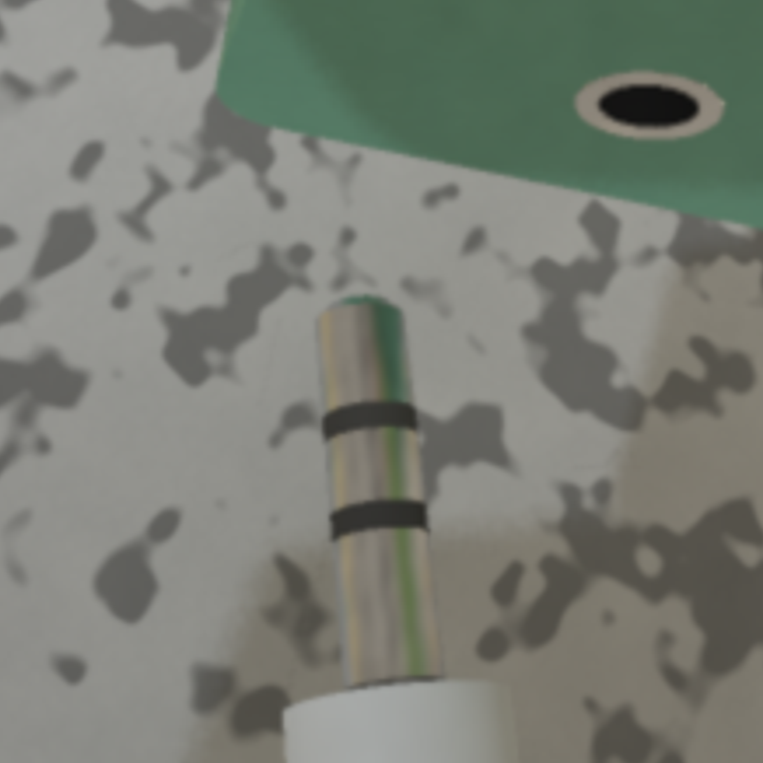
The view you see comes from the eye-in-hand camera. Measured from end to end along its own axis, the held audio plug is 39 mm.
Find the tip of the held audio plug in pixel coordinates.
(358, 306)
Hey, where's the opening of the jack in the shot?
(648, 106)
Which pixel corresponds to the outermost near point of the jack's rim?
(654, 82)
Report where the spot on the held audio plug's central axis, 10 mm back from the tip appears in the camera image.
(384, 578)
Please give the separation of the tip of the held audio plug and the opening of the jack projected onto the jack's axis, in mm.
9.4 mm
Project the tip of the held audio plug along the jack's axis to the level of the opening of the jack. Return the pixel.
(384, 89)
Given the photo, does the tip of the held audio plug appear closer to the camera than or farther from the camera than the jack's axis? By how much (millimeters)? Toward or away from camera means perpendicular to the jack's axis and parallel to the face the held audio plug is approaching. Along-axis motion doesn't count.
farther, 0.5 mm
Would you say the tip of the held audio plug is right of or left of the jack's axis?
left
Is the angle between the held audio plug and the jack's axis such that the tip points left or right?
left
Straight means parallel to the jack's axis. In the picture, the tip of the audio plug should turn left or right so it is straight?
right
